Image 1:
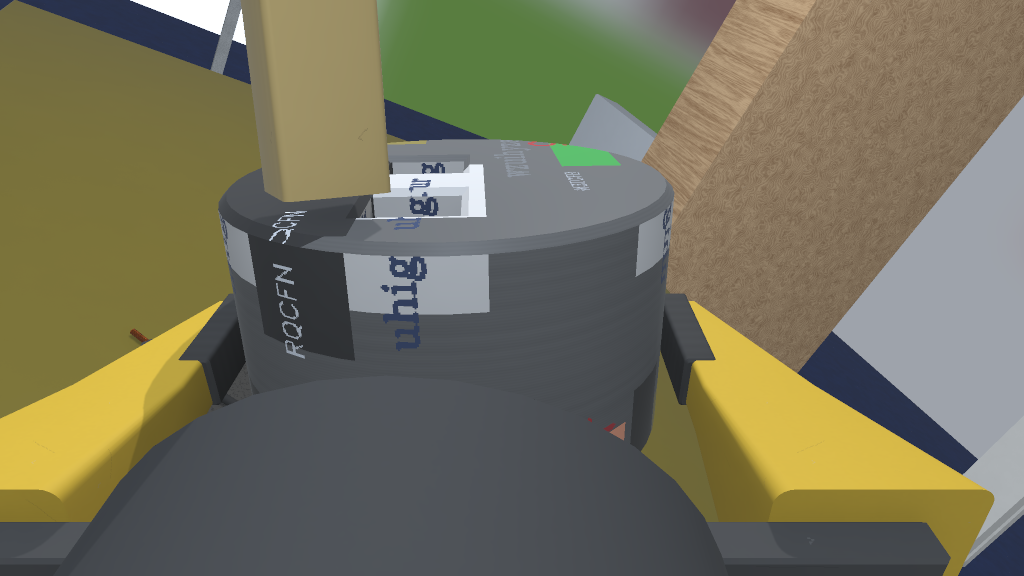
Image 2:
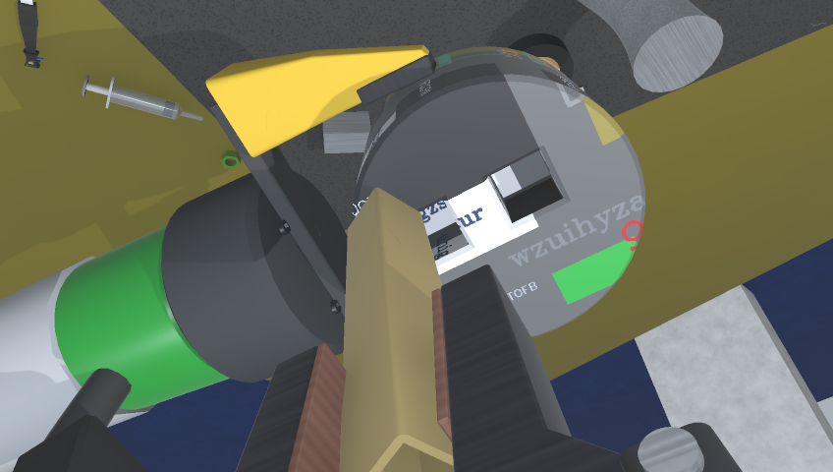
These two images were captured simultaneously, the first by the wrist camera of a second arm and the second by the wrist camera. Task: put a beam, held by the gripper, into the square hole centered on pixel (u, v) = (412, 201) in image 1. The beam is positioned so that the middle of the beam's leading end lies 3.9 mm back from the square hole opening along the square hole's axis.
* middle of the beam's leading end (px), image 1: [326, 191]
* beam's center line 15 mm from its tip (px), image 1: [315, 84]
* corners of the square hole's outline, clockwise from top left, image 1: [370, 190], [461, 188], [460, 213], [355, 215]
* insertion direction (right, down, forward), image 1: [0.01, 0.92, 0.38]
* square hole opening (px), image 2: [431, 236]
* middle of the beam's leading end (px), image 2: [384, 222]
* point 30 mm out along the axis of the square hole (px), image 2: [434, 292]
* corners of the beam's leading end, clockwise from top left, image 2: [375, 185], [423, 214], [393, 257], [346, 231]
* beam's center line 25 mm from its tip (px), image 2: [389, 261]
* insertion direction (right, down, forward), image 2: [0.00, -0.43, 0.90]
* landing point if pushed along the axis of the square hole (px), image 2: [385, 216]
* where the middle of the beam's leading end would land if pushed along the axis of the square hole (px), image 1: [329, 217]
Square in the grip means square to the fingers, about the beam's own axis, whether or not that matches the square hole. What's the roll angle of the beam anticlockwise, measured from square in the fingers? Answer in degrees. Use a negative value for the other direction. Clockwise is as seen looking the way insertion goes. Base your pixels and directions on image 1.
27.2
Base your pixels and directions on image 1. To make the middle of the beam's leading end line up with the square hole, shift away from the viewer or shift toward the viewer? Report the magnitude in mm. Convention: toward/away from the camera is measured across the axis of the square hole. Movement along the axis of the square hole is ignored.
away, 6.3 mm
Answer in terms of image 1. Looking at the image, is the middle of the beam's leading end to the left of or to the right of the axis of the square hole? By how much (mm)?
left, 12.7 mm
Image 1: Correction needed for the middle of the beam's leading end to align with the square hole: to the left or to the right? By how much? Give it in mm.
right, 12.7 mm
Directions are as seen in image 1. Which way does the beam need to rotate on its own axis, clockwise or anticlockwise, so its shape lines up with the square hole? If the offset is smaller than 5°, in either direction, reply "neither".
clockwise
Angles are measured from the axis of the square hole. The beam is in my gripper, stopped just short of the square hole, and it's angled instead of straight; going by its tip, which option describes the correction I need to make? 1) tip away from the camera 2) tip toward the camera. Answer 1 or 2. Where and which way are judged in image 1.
1
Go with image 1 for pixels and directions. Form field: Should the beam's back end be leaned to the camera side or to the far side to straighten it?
The back end should be leaned 6.4° to the camera side.
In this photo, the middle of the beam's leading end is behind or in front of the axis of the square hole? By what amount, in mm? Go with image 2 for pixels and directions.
in front, 5.7 mm
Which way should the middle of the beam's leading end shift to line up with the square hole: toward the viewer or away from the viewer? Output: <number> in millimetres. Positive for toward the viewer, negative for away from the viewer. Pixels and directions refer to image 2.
-5.7
